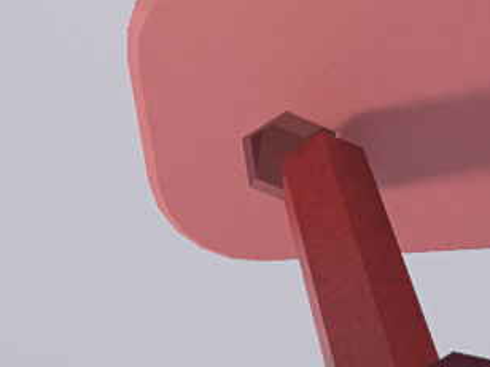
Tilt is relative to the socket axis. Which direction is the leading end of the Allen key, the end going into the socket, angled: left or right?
left
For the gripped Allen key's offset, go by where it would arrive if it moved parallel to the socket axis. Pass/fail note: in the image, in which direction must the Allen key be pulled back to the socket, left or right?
Left
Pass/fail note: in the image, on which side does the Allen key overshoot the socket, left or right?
Right
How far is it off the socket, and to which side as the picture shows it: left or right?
3 mm to the right
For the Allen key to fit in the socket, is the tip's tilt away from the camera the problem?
Yes
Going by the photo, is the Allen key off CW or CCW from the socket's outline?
It's off 4° CW.
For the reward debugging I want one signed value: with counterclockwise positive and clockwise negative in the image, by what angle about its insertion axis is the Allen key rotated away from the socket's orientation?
-4°
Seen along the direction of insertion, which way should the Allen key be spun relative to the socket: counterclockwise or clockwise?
It should be spun counterclockwise.
